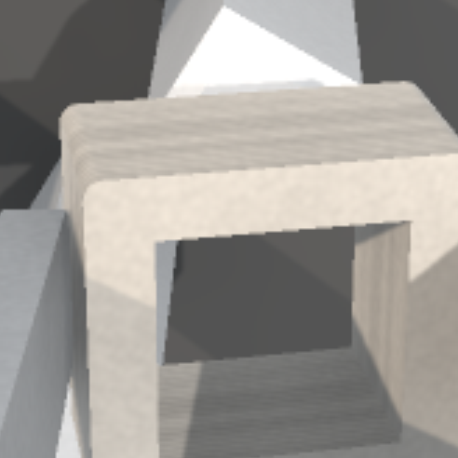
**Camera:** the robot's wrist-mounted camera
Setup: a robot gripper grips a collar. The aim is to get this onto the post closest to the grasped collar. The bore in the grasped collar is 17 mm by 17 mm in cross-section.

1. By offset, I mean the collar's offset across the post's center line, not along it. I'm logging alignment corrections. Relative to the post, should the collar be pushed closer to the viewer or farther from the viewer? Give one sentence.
It should be pushed closer to the viewer.

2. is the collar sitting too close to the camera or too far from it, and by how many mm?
too far from the camera, 3.6 mm

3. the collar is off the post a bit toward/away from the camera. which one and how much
away, 3.6 mm

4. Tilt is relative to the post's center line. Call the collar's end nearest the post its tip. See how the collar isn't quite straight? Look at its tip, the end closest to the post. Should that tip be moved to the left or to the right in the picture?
Right

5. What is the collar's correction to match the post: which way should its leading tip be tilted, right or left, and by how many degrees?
Right, 12 degrees

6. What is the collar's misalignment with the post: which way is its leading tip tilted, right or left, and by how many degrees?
Left, 12 degrees

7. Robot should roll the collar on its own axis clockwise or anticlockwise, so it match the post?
clockwise

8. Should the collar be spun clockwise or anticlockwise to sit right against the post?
clockwise

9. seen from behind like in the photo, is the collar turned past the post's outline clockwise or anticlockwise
anticlockwise
